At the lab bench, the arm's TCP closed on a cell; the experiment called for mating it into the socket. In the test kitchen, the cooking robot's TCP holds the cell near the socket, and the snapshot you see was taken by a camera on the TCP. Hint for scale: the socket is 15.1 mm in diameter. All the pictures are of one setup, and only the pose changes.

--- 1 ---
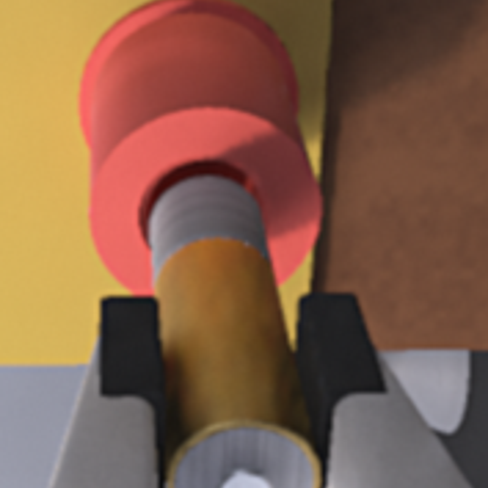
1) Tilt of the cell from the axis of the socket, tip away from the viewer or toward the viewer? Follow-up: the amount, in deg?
0 degrees

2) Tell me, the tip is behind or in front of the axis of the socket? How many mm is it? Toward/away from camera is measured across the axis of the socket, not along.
0.0 mm

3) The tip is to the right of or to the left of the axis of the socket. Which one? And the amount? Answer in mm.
0.0 mm

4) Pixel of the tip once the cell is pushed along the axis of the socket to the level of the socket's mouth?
(204, 215)

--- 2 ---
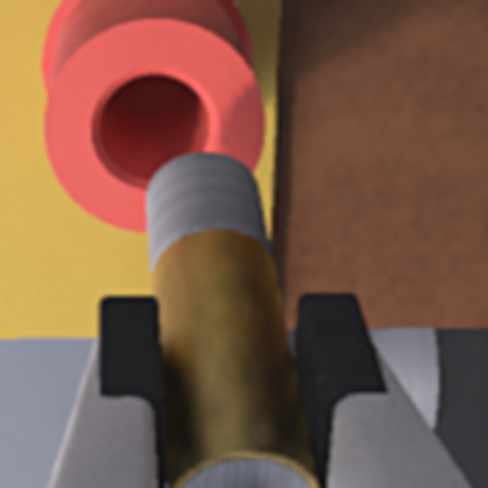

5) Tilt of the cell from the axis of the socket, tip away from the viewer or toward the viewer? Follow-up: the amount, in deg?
15 degrees toward

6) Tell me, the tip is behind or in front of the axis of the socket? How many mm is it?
5.4 mm behind

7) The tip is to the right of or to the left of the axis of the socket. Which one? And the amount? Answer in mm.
4.7 mm right

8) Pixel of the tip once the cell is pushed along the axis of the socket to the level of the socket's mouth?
(195, 161)
